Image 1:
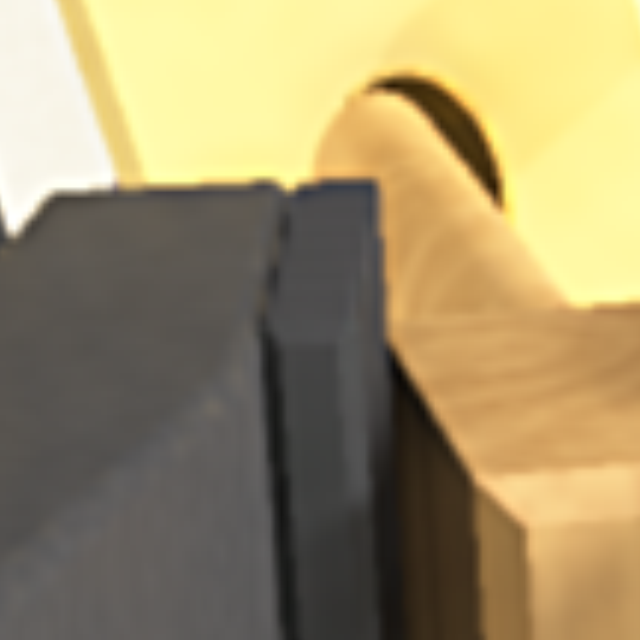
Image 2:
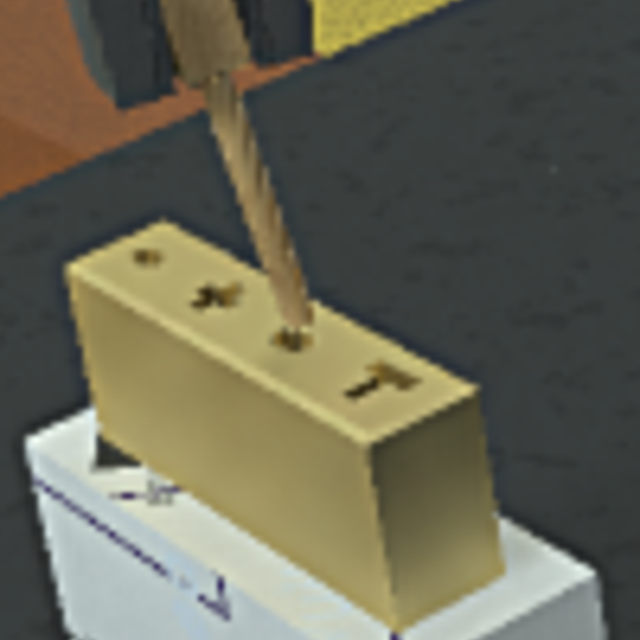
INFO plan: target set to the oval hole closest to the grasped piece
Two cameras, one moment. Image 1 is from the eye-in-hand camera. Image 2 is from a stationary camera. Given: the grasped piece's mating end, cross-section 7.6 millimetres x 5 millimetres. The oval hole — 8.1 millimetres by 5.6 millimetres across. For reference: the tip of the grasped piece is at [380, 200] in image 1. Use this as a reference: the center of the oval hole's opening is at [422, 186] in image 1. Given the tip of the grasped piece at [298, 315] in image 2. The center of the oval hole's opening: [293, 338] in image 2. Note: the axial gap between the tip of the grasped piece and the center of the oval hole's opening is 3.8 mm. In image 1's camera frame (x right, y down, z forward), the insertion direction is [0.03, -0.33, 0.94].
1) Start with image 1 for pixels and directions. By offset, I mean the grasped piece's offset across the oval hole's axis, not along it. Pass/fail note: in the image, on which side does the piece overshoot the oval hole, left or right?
Left

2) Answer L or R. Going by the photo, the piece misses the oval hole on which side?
L

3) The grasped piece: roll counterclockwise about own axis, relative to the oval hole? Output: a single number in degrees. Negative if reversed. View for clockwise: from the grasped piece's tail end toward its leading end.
-15

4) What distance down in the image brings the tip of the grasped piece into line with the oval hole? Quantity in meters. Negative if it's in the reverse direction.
0.0003

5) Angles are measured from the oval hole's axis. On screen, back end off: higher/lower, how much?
Higher, 2°

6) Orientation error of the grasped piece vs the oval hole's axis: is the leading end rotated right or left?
left

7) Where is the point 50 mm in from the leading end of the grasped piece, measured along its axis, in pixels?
[607, 526]

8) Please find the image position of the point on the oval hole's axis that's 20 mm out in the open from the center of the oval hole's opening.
[406, 318]

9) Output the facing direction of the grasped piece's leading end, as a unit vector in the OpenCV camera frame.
[-0.12, -0.29, 0.95]

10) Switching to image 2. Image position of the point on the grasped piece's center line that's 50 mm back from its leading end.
[202, 44]

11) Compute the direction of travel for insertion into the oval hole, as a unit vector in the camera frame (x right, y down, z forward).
[0.16, 0.91, 0.39]

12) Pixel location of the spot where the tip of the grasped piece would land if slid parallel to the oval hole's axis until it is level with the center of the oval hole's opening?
[302, 337]

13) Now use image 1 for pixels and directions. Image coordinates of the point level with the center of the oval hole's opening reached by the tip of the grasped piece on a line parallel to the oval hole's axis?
[384, 177]
